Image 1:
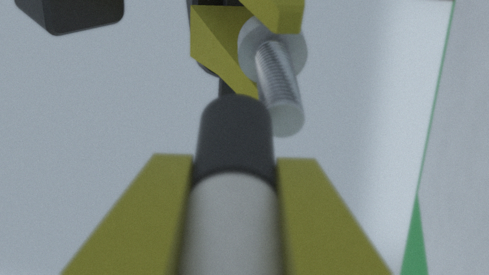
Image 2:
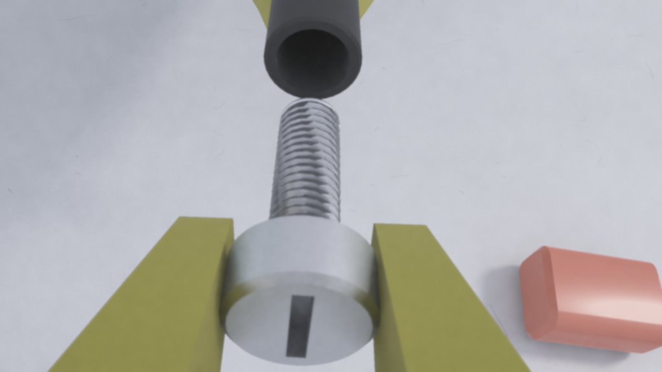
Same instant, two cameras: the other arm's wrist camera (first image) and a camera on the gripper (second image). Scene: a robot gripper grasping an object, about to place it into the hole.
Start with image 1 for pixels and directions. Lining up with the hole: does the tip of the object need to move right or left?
Left

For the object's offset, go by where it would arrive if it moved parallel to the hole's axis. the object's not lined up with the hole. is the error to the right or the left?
to the right

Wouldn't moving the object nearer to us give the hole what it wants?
Yes

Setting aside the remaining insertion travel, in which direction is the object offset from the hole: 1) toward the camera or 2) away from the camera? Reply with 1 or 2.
2

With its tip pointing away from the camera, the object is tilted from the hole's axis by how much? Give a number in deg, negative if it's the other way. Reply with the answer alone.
1

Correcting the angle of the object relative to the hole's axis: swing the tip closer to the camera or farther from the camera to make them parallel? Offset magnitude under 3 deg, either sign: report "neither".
neither

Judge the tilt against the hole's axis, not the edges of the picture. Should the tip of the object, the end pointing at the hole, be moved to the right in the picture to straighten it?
No
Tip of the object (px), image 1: x=283, y=121
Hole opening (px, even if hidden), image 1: x=236, y=122
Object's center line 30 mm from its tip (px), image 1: x=271, y=44
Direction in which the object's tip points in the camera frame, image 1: [0.02, 0.62, -0.79]
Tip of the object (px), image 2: x=309, y=120
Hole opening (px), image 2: x=312, y=62
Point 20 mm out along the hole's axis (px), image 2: x=308, y=175
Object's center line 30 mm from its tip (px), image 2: x=300, y=314
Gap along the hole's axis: 1 mm
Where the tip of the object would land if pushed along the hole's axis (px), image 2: x=310, y=114
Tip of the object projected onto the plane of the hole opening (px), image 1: x=283, y=125

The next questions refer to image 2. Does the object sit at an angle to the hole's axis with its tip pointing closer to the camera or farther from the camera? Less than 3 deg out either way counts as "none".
none

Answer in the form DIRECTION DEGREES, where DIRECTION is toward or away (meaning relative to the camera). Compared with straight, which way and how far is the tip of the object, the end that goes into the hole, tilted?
away 2
